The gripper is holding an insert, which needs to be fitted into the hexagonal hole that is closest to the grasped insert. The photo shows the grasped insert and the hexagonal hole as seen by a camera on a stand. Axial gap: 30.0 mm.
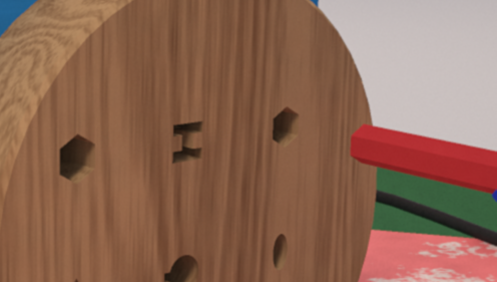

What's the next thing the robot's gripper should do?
It's lined up and straight, so guide it straight in.
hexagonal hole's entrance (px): (285, 127)
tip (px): (361, 143)
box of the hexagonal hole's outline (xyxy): [272, 107, 298, 146]
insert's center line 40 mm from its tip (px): (476, 168)
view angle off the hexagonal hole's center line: 47°
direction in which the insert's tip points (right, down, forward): [-0.60, -0.19, 0.78]
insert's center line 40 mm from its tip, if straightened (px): (475, 168)
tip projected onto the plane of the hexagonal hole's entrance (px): (286, 126)
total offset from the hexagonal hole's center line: 0.2 mm
